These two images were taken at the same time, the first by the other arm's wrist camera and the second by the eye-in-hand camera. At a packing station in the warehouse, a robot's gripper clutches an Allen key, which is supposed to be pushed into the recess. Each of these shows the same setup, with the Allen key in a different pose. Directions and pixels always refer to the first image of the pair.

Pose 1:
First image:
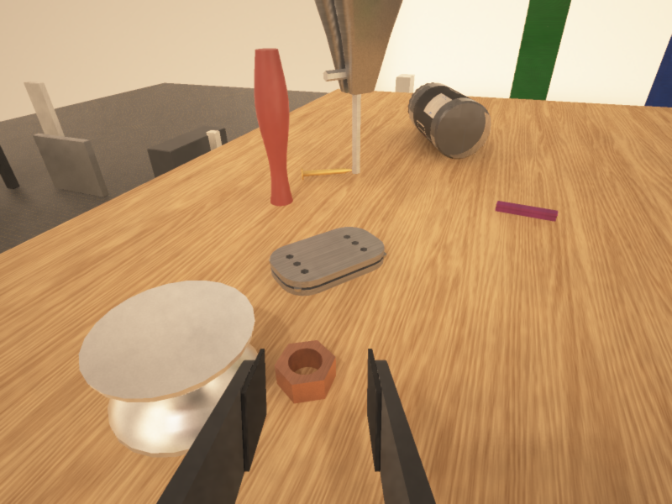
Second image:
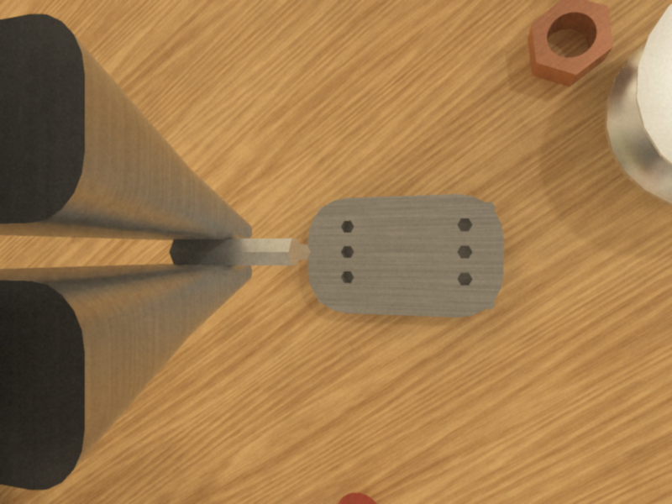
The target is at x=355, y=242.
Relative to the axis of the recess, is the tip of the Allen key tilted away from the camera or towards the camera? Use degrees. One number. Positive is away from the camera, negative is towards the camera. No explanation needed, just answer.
0
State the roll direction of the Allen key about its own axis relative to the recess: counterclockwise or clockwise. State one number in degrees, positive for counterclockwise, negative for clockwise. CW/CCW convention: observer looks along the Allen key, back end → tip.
0
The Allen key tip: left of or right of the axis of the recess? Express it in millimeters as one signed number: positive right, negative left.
0
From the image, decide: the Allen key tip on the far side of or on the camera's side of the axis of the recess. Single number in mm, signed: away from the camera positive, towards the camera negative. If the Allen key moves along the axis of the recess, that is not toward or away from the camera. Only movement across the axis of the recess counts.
0

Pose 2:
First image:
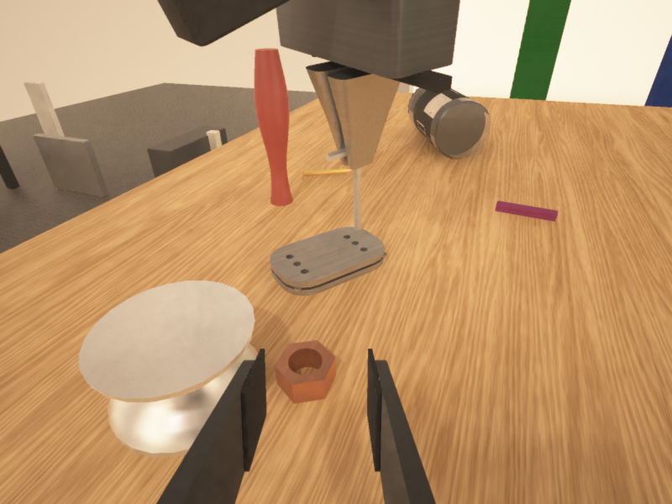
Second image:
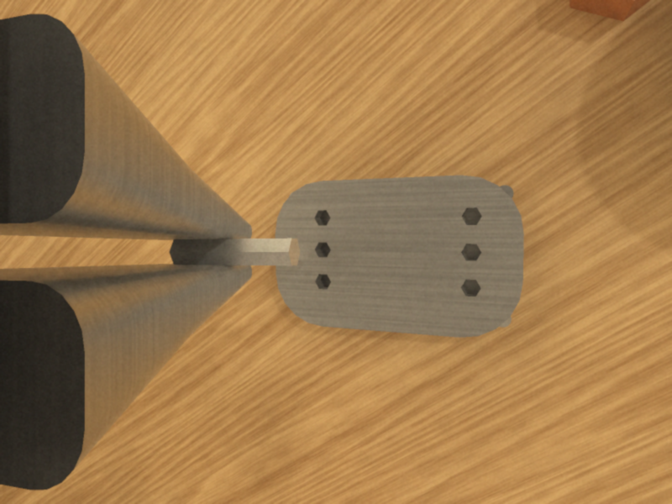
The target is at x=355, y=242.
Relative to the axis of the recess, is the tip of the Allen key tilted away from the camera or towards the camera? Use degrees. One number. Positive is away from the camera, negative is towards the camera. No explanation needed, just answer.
6
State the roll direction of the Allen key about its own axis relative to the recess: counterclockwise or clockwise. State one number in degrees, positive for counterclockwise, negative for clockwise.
1
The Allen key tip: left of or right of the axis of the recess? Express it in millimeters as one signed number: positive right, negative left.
2
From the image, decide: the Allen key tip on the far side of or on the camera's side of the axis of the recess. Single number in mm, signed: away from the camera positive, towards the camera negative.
1

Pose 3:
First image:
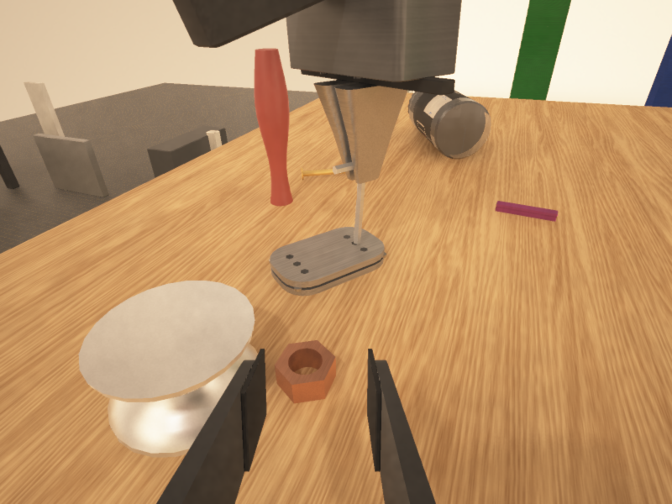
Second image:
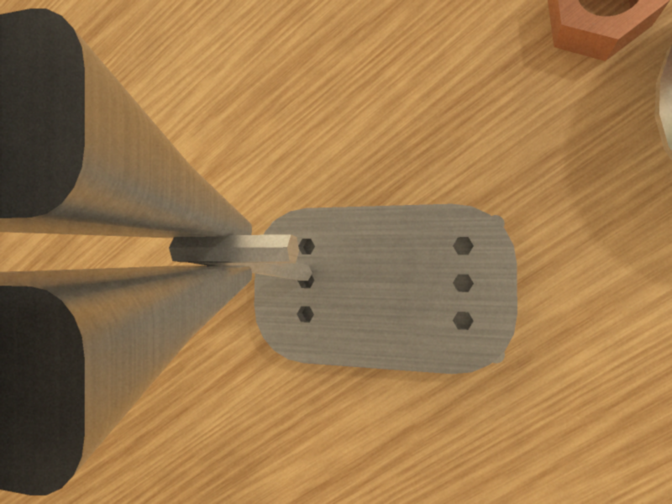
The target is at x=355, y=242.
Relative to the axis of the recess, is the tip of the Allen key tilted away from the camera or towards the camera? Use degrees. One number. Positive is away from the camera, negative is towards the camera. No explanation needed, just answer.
3
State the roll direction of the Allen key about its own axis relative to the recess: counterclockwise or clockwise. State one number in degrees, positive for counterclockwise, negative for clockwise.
0
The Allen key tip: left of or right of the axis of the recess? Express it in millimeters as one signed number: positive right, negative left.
1
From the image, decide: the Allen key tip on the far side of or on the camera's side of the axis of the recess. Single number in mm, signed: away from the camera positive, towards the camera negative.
-2

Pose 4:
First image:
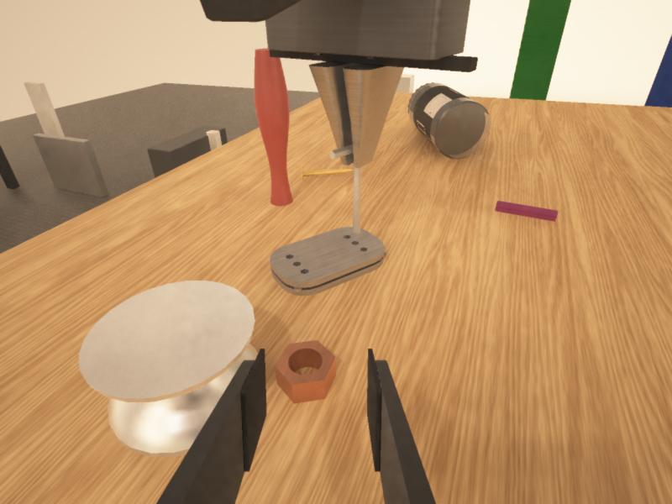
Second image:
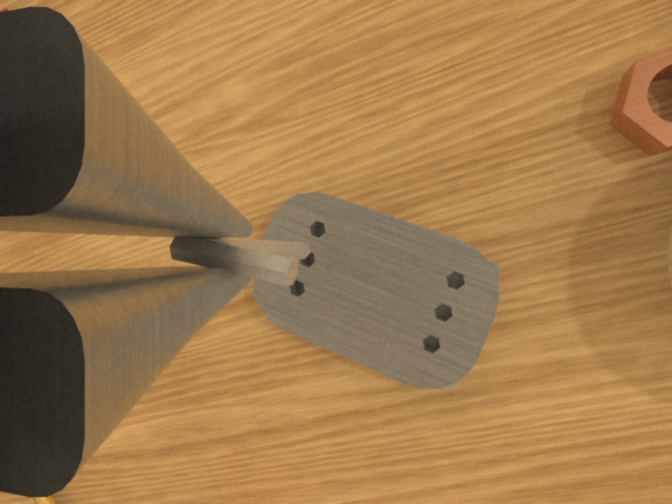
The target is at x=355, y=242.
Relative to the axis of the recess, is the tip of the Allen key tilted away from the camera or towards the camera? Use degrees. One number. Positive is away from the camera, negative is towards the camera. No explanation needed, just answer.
0
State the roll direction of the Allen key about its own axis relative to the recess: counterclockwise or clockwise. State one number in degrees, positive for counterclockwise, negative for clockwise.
9
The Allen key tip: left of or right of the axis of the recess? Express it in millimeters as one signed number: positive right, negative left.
1
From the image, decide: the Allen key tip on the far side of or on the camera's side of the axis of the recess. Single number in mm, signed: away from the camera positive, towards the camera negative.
-4

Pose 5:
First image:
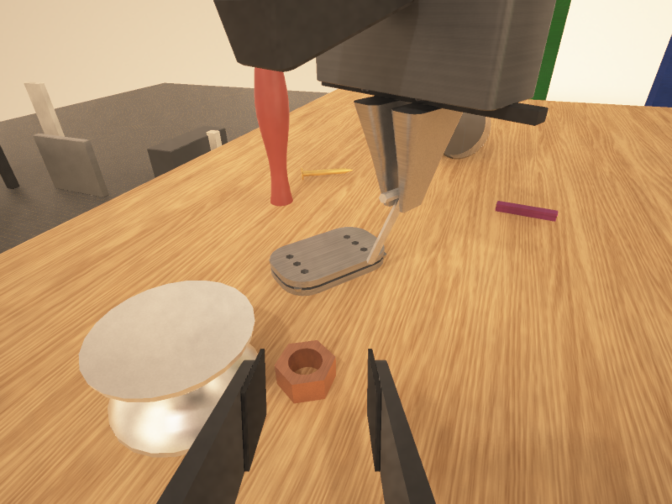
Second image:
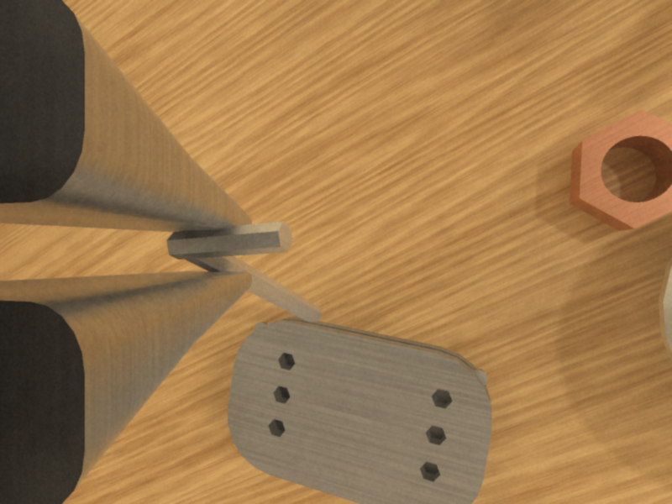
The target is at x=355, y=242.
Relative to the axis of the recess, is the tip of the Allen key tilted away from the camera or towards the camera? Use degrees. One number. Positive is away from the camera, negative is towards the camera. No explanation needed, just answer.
10
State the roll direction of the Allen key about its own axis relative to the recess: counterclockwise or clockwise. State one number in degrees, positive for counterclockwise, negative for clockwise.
11
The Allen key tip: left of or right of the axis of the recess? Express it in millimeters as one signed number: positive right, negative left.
11
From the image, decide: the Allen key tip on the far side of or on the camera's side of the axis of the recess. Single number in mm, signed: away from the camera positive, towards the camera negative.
-26
